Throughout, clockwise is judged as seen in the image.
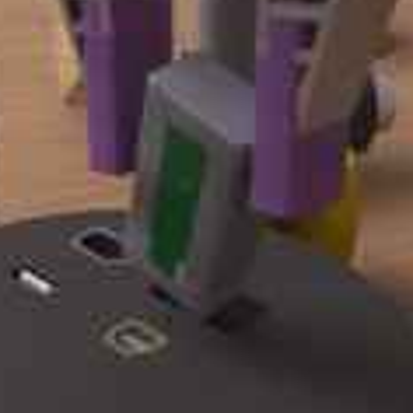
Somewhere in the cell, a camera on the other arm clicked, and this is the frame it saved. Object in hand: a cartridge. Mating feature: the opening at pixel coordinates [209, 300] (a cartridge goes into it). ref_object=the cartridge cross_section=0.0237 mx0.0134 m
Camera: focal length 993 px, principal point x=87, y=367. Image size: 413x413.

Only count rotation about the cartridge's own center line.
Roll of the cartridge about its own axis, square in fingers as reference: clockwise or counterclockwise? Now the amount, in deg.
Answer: clockwise, 6 degrees
